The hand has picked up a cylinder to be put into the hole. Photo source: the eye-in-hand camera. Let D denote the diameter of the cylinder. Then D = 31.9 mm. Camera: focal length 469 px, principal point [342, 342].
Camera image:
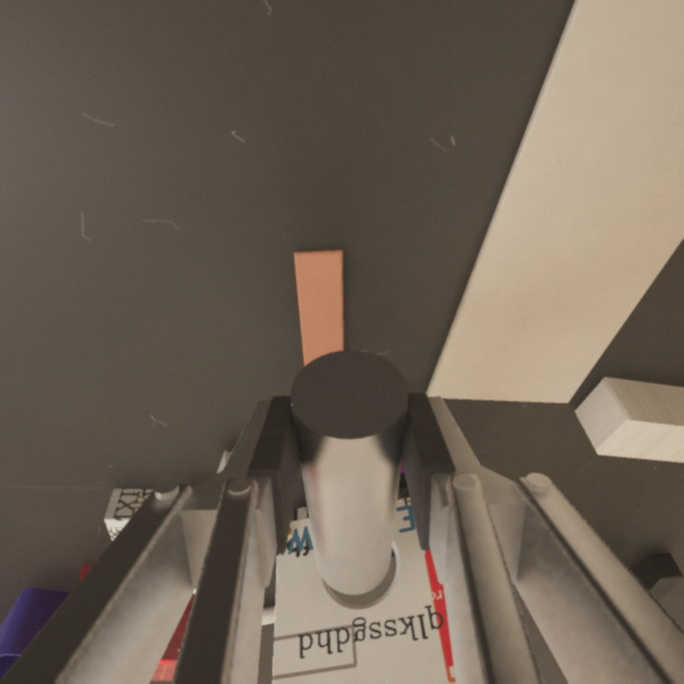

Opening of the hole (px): [359, 564]
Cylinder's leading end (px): [353, 554]
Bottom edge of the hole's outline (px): [360, 604]
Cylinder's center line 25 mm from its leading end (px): [352, 527]
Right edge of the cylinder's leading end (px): [390, 554]
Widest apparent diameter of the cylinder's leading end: 76 px
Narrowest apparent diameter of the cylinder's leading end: 75 px
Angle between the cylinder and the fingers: 66°
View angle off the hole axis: 25°
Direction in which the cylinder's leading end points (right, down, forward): [0.03, 0.73, 0.68]
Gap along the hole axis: 10.9 mm
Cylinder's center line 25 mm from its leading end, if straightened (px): [335, 529]
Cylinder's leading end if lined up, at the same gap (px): [353, 554]
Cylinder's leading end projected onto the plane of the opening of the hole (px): [359, 564]
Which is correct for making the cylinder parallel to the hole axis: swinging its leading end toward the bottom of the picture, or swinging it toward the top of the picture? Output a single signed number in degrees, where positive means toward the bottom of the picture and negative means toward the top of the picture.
-1
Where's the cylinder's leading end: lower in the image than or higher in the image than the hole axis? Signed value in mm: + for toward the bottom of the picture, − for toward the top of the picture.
0.0
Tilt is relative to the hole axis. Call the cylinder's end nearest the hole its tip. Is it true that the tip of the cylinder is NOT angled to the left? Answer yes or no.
no
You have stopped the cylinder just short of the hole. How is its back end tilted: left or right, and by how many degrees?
Right, 15°
